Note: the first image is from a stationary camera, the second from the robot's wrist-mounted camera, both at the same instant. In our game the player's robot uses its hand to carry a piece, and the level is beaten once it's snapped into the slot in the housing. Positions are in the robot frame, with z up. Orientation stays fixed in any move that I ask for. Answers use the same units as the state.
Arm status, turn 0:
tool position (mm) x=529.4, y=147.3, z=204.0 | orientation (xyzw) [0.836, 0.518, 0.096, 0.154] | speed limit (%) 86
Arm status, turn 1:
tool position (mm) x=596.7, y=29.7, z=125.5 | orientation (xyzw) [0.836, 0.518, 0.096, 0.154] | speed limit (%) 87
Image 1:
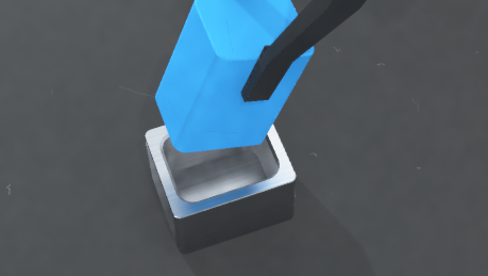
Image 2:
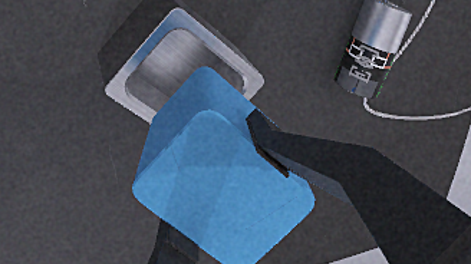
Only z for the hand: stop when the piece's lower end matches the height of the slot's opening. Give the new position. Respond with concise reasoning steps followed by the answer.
Now at x=596.7, y=29.7, z=125.5
Move by x=0.0, y=0.0, z=-38.9
x: 596.7 + 0.0 = 596.7
y: 29.7 + 0.0 = 29.7
z: 125.5 - 38.9 = 86.6
Answer: x=596.7, y=29.7, z=86.6
